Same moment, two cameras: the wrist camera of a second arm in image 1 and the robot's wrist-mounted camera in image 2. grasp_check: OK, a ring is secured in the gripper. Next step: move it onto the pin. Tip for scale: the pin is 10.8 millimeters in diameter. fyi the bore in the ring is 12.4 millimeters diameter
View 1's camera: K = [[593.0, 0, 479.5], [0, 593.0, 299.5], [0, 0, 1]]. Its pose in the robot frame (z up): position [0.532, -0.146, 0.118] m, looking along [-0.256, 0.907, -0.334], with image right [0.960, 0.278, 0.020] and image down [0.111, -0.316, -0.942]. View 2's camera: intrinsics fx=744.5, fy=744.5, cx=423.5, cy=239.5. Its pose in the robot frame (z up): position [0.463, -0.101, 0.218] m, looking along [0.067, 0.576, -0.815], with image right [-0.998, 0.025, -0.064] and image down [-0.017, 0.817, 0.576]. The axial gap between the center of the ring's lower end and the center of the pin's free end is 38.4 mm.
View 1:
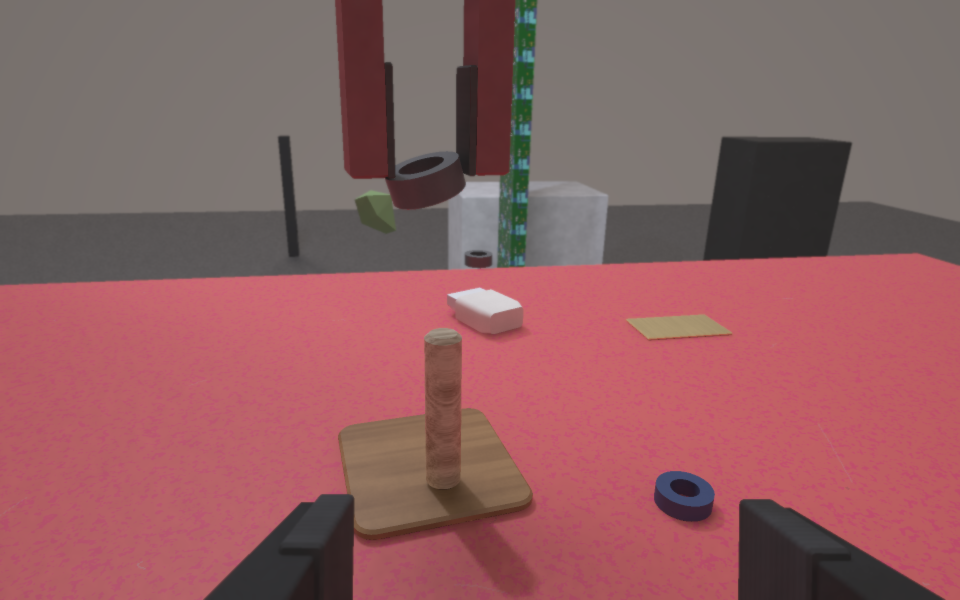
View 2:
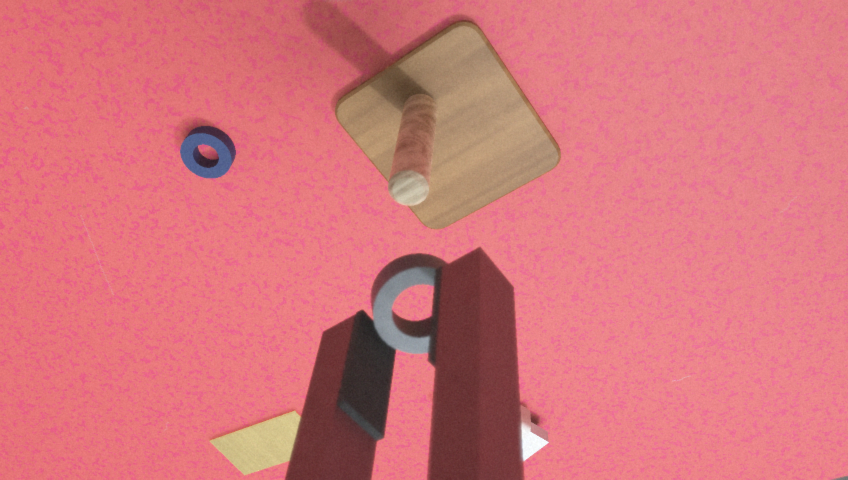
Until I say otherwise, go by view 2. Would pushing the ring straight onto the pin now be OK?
Not yet. Swing the ring's back end 10 degrees left and 16 degrees away from the camera, pivoting on its leading end. Move the ring 5.3 mm left and 2.5 mm toward the camera. Then slide it straight on.
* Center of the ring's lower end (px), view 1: (429, 194)
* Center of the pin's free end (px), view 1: (443, 333)
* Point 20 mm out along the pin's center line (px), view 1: (443, 265)
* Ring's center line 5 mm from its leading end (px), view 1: (424, 176)
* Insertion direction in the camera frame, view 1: [-0.02, 0.94, 0.33]
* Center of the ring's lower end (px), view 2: (416, 295)
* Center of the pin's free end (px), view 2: (407, 190)
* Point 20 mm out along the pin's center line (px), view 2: (400, 234)
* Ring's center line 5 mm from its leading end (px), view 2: (419, 305)
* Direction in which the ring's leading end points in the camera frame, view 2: [-0.13, -0.36, 0.92]
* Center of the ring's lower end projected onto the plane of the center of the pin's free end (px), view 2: (427, 201)
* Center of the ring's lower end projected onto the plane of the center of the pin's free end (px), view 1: (430, 327)
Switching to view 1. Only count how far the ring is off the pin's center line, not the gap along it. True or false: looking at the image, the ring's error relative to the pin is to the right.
False
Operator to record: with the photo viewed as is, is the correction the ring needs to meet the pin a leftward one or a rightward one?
Rightward
